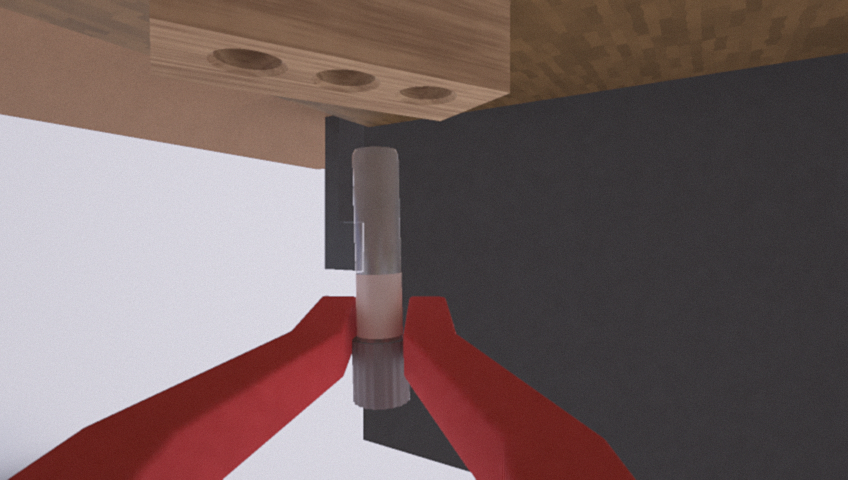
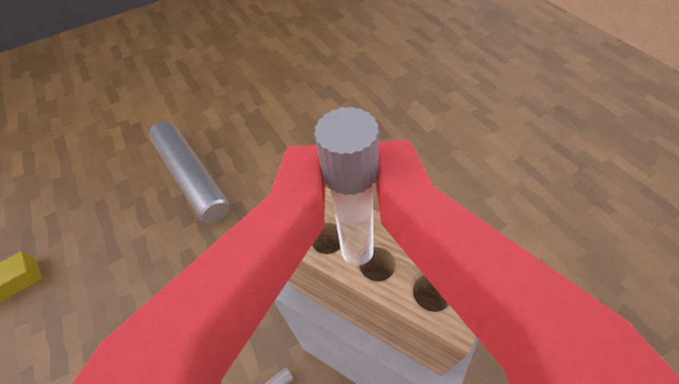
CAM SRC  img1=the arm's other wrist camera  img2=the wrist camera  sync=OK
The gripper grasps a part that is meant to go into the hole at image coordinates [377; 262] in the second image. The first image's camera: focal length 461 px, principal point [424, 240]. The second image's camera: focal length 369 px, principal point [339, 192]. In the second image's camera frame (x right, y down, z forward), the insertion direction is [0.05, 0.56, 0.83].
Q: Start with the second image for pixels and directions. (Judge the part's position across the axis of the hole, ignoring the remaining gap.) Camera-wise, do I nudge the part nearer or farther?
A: farther

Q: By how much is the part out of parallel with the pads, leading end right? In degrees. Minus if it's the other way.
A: 1.7

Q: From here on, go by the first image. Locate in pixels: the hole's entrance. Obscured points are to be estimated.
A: [346, 81]

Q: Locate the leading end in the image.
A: [375, 150]

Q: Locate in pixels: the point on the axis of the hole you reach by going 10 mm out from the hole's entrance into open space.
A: [346, 125]

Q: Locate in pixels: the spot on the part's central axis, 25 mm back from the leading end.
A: [378, 264]

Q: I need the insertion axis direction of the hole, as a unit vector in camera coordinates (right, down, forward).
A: [0.00, -1.00, -0.01]

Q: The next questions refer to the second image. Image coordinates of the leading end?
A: [357, 251]

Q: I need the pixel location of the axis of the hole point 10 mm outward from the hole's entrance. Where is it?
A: [378, 250]

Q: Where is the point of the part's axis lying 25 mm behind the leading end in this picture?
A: [353, 210]

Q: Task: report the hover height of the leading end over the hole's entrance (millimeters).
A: 16.2

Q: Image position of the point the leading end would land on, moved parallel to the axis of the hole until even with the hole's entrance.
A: [357, 271]

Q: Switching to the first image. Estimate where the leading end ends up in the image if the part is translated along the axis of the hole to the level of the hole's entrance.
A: [375, 76]
